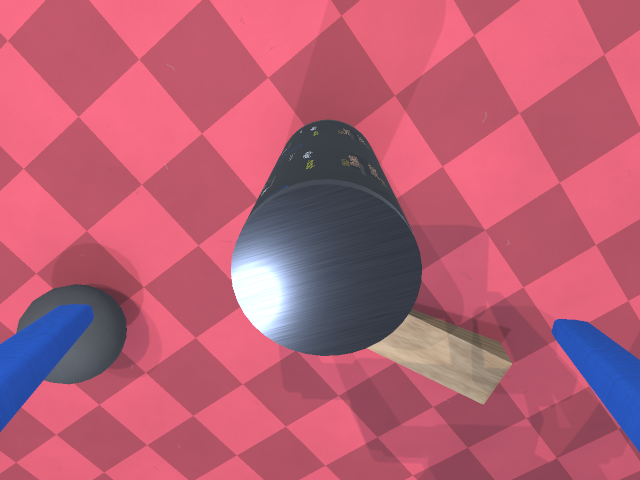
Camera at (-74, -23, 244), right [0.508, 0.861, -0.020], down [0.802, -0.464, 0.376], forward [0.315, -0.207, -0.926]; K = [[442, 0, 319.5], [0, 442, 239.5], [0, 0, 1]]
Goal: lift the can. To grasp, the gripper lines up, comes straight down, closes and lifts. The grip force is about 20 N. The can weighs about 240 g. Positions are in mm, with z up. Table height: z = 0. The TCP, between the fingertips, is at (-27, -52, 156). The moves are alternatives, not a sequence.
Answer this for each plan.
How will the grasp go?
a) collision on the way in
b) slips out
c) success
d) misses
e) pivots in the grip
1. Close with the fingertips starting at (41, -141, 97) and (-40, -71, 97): a
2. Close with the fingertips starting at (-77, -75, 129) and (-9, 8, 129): b
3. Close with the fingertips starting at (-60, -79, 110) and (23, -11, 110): c
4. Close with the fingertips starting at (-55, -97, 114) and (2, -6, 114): c
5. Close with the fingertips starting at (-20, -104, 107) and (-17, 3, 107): c
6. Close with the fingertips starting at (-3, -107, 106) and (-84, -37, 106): b
